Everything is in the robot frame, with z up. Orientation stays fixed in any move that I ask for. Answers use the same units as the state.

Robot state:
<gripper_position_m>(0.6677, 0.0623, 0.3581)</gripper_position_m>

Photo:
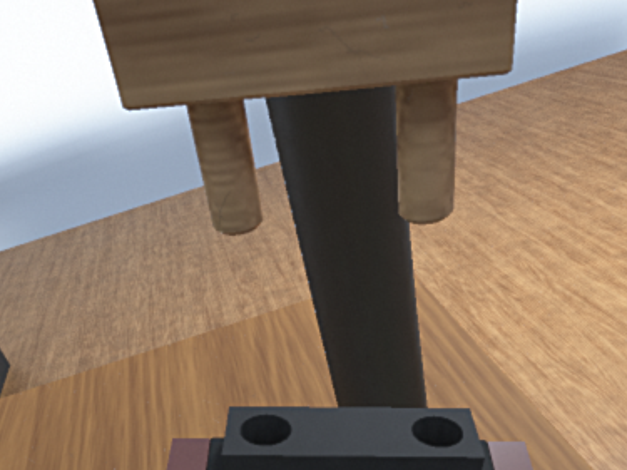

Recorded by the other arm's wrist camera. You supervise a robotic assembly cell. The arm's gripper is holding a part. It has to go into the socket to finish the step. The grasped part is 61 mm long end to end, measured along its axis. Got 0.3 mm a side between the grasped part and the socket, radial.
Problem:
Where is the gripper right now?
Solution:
(0.6677, 0.0623, 0.3581)

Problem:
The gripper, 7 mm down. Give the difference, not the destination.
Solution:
(0.0000, 0.0000, -0.0070)
